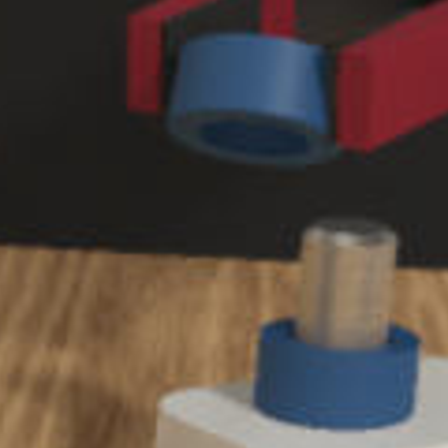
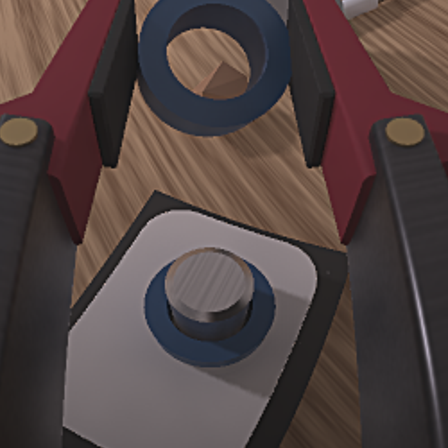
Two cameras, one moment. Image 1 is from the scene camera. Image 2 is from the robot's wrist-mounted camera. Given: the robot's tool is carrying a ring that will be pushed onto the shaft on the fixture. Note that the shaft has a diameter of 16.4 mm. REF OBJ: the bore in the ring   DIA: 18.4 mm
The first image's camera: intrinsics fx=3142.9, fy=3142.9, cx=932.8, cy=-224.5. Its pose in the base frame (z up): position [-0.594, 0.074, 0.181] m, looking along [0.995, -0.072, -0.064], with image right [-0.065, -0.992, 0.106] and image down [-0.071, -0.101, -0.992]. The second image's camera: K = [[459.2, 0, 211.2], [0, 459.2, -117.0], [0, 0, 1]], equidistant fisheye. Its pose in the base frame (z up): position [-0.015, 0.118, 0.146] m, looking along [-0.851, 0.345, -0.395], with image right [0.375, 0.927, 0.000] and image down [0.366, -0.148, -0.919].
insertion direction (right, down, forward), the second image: [0.00, 0.92, 0.40]
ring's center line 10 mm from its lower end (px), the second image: (215, 54)
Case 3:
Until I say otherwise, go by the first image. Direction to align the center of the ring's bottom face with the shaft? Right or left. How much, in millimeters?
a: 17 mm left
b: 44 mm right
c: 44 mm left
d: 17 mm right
d
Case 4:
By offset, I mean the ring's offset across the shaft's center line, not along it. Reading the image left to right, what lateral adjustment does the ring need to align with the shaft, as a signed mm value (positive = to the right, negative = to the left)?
+17 mm
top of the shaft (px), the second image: (209, 281)
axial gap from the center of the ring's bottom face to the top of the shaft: 21 mm
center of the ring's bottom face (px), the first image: (254, 138)
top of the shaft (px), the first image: (351, 226)
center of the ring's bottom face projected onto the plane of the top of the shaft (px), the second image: (206, 129)
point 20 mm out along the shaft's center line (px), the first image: (361, 114)
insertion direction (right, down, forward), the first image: [-0.11, 0.99, 0.06]
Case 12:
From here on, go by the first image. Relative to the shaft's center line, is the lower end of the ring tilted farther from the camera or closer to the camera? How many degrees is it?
closer, 29°
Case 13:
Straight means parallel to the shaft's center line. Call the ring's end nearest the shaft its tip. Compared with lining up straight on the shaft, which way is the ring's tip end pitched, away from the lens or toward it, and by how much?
Toward the lens, 29°
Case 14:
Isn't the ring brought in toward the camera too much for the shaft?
Yes
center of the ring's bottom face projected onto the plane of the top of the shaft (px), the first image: (242, 264)
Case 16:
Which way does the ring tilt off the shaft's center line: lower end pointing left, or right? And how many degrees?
left, 3°
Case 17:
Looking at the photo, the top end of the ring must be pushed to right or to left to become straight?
left
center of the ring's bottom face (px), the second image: (205, 69)
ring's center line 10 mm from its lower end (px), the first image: (263, 81)
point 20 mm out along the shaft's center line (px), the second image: (208, 245)
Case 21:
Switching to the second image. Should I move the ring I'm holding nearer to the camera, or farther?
I should move it nearer.
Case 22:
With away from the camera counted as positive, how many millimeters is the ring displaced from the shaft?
38 mm
